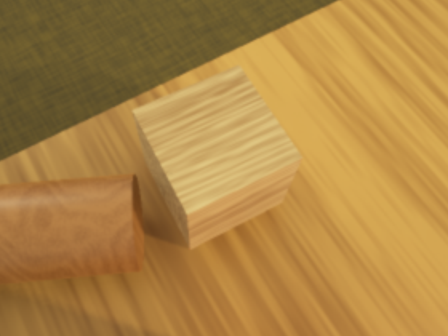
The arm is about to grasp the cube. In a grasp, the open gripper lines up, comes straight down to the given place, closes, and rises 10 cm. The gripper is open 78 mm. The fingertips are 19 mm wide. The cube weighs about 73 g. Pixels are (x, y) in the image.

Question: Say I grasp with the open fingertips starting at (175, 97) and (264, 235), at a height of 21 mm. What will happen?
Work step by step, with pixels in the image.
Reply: Way in: clear.
The fingers overlap it by 28 mm from their tips.
Width at the pads: 50 mm
Once gripped, the pads press on it head-on.
Weight: about 73 g
Center of mass: (213, 160), 2 mm horizontally from the middle of where it's gripped
The pads can hold that.
Answer: It's held firmly, and lifts cleanly.
